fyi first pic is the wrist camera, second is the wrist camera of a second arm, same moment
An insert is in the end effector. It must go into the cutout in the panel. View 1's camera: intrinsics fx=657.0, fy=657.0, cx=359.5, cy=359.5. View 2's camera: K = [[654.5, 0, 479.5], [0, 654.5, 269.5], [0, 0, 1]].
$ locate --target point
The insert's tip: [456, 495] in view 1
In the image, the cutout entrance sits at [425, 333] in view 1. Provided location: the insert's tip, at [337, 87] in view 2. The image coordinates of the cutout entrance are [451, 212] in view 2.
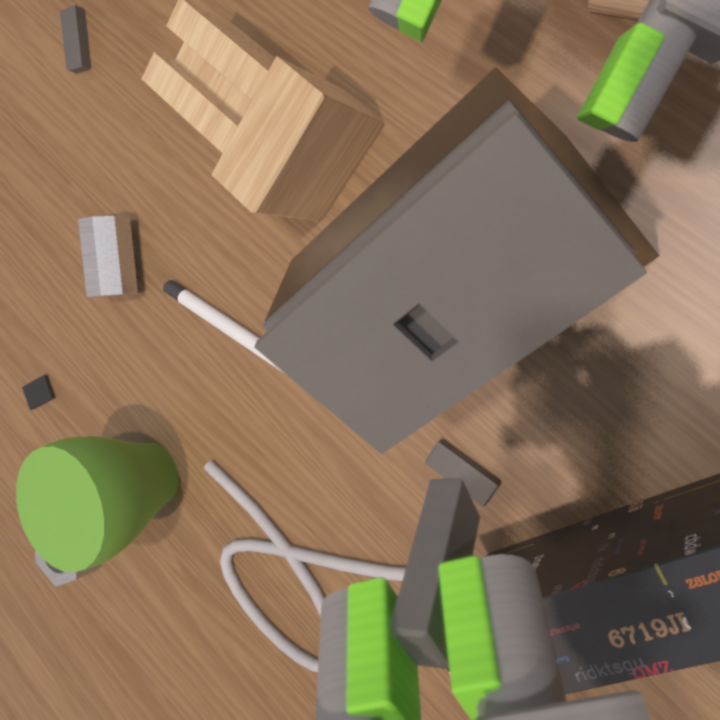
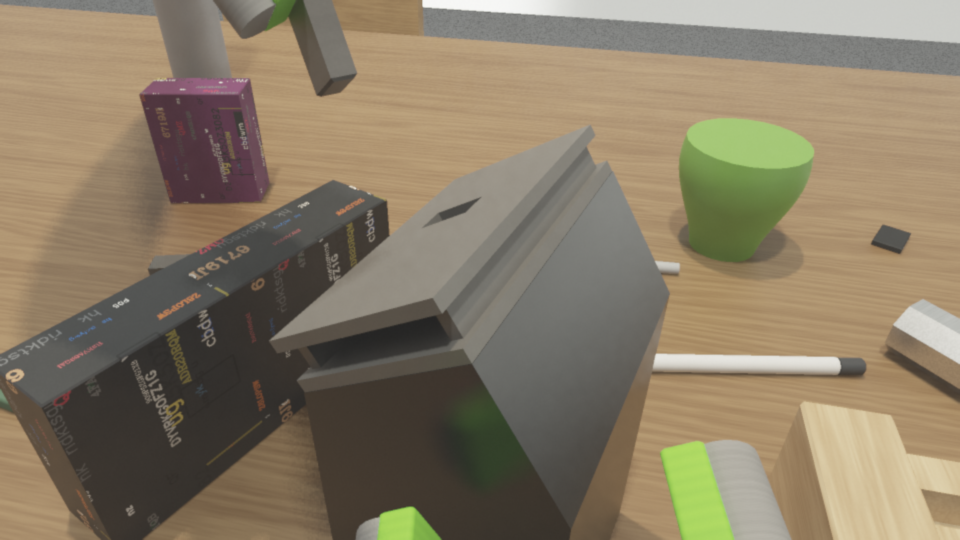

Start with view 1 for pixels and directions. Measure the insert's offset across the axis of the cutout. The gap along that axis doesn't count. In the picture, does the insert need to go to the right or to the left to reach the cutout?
It needs to go to the left.
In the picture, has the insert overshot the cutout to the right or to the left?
It has overshot to the right.
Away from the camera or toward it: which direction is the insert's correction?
Toward the camera.
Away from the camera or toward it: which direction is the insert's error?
Away from the camera.
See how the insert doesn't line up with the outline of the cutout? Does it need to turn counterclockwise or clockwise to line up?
counterclockwise
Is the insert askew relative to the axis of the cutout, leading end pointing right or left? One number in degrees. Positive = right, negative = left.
+12
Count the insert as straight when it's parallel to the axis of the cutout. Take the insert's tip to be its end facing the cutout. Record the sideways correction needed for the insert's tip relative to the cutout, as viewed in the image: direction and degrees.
Left, 12°
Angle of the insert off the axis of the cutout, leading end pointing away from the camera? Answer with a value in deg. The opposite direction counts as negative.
-10
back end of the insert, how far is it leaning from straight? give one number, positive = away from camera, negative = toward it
+10°
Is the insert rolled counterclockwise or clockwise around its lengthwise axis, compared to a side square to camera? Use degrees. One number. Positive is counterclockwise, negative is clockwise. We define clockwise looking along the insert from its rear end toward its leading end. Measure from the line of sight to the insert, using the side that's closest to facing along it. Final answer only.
+26
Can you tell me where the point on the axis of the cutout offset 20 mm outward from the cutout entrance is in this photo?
[424, 378]
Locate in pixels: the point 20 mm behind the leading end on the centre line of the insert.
[436, 580]
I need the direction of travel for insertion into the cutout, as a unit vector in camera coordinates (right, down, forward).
[0.10, -0.55, 0.83]
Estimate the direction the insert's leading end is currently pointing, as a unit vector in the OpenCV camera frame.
[0.29, -0.67, 0.68]
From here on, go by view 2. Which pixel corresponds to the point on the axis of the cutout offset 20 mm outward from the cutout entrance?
[410, 140]
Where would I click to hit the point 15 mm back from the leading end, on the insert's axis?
[316, 29]
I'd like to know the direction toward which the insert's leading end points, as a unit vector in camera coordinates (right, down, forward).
[0.32, 0.94, 0.09]
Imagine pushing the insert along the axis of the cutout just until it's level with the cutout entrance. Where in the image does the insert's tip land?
[414, 219]
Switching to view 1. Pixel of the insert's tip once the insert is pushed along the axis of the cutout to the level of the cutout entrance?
[452, 388]
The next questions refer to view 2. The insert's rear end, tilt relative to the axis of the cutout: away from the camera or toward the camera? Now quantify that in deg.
12° away
